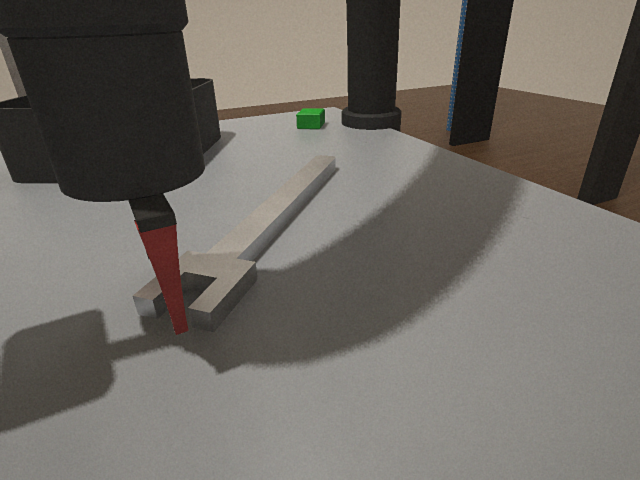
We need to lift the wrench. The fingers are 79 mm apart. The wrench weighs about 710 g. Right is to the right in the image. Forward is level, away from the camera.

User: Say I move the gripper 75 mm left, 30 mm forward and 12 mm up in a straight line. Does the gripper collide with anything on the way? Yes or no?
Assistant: No
